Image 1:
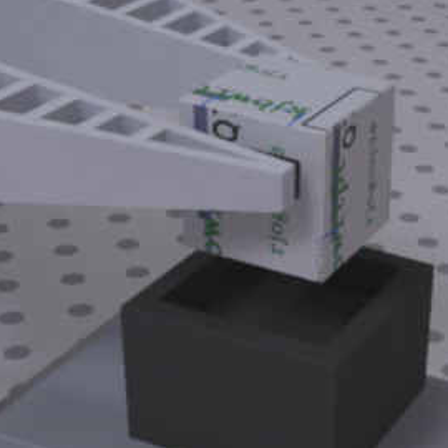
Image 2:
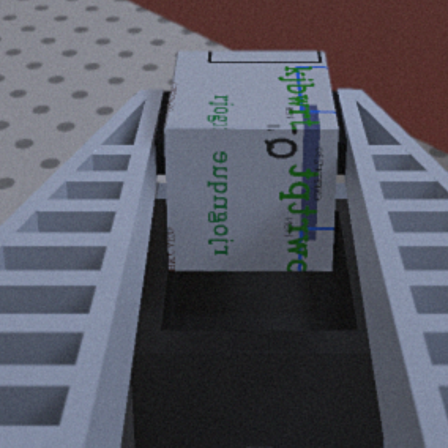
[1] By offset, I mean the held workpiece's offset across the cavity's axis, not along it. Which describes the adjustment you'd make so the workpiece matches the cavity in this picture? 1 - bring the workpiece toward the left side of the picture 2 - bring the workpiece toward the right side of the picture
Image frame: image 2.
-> 2

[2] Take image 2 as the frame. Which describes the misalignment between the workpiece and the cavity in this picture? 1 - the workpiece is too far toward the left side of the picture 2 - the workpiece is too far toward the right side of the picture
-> 1

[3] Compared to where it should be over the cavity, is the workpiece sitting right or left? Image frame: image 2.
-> left
